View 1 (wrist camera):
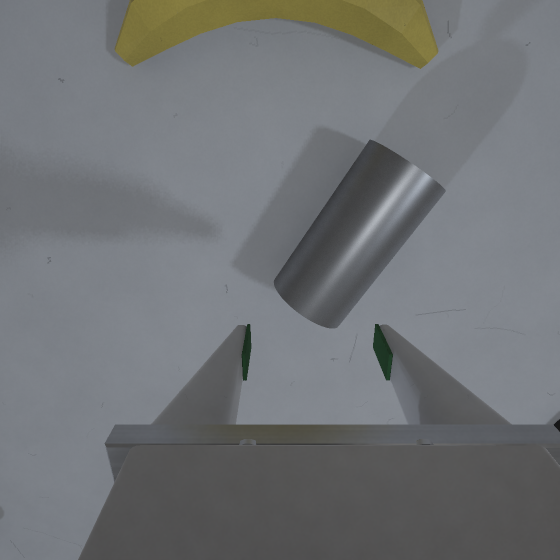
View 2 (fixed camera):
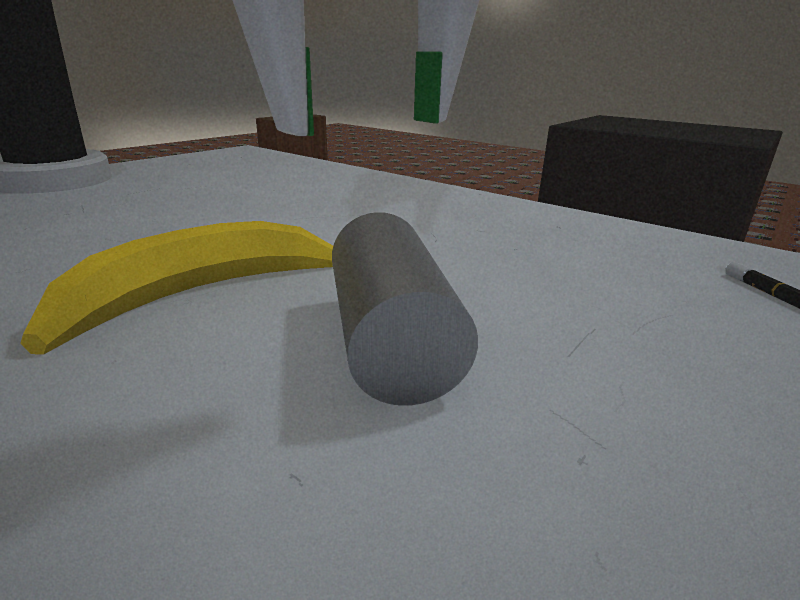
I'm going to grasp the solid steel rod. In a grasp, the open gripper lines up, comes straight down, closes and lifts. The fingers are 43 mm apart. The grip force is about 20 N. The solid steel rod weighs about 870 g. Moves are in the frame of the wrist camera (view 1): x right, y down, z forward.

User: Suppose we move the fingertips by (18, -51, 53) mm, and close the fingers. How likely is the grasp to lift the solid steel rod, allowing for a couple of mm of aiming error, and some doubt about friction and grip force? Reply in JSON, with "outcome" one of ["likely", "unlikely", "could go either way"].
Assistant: {"outcome": "unlikely"}
